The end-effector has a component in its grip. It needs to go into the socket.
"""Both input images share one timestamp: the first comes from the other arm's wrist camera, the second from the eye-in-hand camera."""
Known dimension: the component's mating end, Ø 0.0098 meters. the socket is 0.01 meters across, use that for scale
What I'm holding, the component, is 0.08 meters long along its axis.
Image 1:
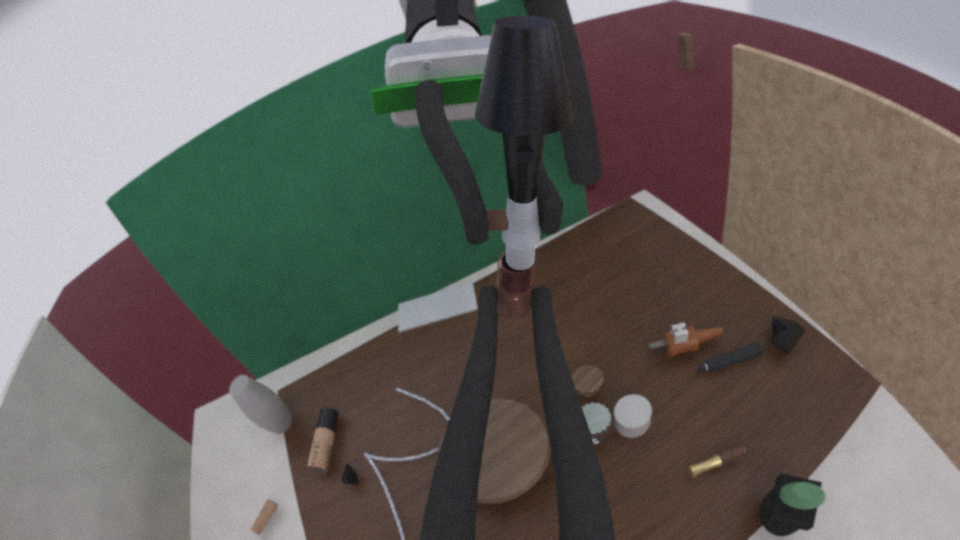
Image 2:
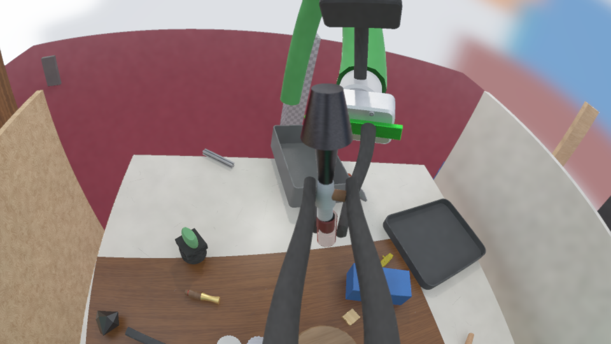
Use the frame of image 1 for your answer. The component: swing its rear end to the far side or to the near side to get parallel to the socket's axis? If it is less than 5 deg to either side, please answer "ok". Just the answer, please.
ok
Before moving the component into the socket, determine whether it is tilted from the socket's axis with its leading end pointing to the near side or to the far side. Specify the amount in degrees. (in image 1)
Far side, 1 deg
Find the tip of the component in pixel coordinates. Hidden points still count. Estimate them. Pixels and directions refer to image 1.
[520, 260]
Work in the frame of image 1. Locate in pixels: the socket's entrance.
[516, 261]
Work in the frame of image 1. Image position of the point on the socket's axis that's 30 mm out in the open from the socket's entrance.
[518, 189]
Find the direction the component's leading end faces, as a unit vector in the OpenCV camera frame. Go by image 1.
[0.04, 0.69, 0.72]
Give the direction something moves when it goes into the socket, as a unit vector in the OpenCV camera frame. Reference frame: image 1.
[0.03, 0.71, 0.71]
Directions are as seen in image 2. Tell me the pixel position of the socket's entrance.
[327, 216]
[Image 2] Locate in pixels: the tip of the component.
[324, 215]
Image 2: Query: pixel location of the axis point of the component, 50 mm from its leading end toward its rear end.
[326, 145]
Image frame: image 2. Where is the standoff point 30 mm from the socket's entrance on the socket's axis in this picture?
[327, 178]
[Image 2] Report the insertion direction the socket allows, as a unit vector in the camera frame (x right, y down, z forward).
[0.04, 0.79, 0.61]
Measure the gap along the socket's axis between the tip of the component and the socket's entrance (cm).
0.03 cm
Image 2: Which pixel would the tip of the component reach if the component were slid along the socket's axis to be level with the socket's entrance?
[324, 216]
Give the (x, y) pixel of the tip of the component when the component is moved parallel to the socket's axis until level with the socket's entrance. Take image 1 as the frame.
[520, 260]
